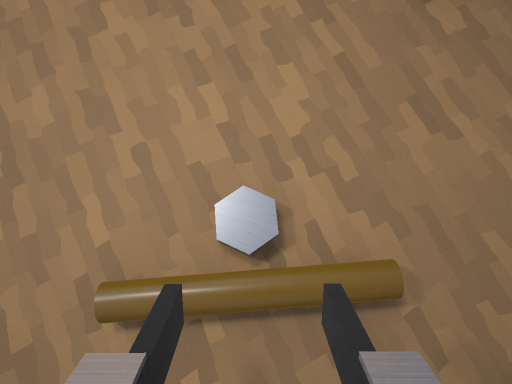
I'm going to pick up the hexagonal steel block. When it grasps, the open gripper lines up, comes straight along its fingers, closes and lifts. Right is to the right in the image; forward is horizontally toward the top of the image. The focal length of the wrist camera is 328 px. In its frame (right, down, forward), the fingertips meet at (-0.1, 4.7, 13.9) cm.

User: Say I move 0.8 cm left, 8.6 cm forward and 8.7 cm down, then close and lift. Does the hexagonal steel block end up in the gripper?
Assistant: No

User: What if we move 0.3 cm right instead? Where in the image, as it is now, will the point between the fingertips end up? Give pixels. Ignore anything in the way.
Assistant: (260, 303)

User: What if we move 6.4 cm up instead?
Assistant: (252, 312)
